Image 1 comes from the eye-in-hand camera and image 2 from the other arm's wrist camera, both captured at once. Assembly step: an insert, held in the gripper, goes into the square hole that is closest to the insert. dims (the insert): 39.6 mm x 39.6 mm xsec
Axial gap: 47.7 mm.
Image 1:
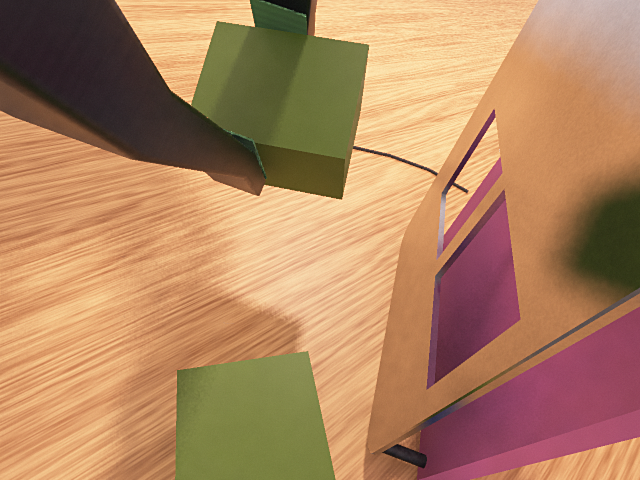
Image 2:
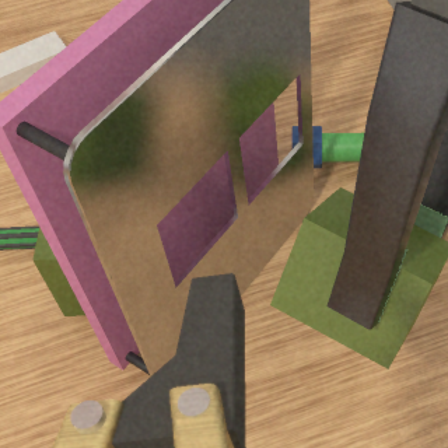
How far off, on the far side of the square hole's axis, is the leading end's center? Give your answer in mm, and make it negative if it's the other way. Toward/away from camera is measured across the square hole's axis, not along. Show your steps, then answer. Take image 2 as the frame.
Image 2: leading end at x=306, y=244, square hole at x=201, y=221
Image 1: leading end at x=354, y=131, square hole at x=465, y=185
Let g be the gap along the axis, d the offset away from image 2's camera, and s the offset downward in image 2
s ≈ -11.7 mm
In image 2 it looks 39.9 mm out along the axis: 0.89 g + 0.46 d + 0.01 s = 39.9
In image 1 it looks -4.8 mm across the axis (down is positive): 1.0 d - 0.06 s = -4.8
Solving: g = 47.8 mm, d = -5.5 mm
Answer: -5.5
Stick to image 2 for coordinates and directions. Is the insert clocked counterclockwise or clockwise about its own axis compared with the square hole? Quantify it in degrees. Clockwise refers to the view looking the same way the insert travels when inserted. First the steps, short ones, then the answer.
Across its leading end, its midline runs from x=289, y=285 to x=323, y=201
Matched to the square hole, that would run from x=301, y=269 to x=310, y=216
So it's rolled about 32° clockwise
Answer: Clockwise, 32°
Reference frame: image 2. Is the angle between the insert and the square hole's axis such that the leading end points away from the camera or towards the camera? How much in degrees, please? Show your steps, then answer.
If it were straight, the insert would be seen about 70° from end-on
It's seen about 79° from end-on
Its tail end leans 79 - 70 = 9° away from the camera, so its leading end points towards the camera
Answer: Towards, 9°
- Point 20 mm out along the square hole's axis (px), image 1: x=416, y=168
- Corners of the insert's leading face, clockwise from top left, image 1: x=369, y=44, x=360, y=112, x=342, y=199, x=345, y=159
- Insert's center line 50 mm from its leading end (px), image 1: x=222, y=108
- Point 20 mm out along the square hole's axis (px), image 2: x=239, y=242
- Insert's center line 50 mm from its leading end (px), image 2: x=420, y=304
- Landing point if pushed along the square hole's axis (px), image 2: x=209, y=193
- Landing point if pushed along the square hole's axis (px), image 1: x=479, y=175
